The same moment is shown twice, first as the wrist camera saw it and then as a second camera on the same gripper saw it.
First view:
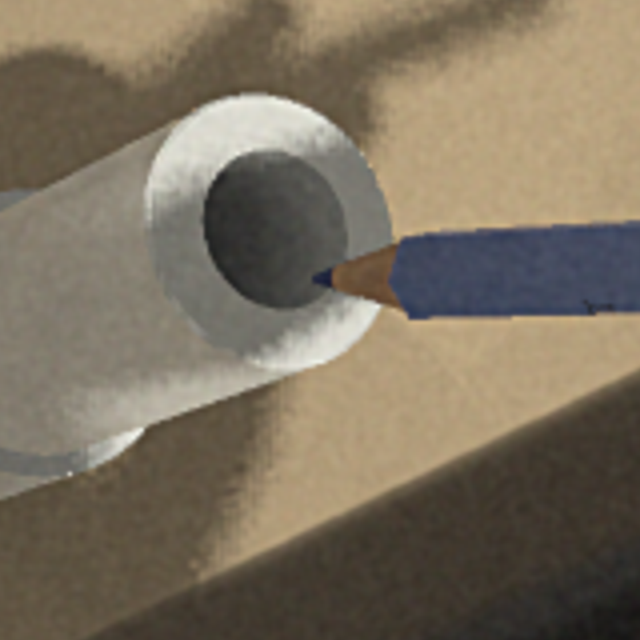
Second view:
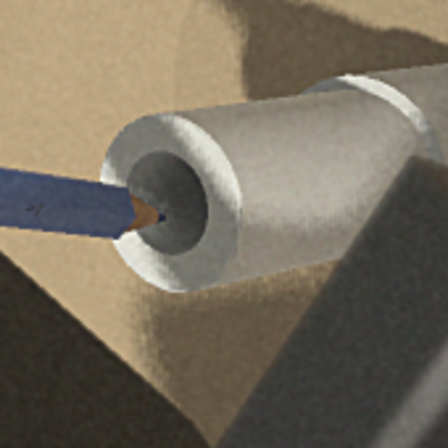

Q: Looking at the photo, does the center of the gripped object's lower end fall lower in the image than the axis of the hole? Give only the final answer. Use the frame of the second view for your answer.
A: Yes
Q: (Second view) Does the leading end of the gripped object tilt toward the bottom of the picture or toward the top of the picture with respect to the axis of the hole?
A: Down
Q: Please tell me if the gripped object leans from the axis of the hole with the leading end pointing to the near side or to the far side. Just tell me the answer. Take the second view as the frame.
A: Far side
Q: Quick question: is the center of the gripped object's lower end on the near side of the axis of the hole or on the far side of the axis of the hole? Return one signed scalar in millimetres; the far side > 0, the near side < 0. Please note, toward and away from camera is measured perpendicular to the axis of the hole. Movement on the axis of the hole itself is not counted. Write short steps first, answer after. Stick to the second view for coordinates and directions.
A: The second view: leading end at (164, 217), hole at (165, 203)
The first view: leading end at (315, 279), hole at (277, 228)
Let g be the gap along the axis, d the offset away from the second view's camera, and s the offset downward in the second view
s ≈ 1.8 mm
In the second view it looks 0.5 mm out along the axis: 0.67 g + 0.74 d - 0.01 s = 0.5
In the first view it looks 4.8 mm across the axis (down is positive): -0.93 d - 0.37 s = 4.8
Solving: g = 7.3 mm, d = -5.9 mm
Final answer: -5.9
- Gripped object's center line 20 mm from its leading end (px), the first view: (509, 271)
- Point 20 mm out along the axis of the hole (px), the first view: (422, 165)
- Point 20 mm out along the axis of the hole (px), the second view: (52, 222)
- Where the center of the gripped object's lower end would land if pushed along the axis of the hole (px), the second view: (204, 210)
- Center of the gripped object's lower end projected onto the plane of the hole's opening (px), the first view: (264, 299)
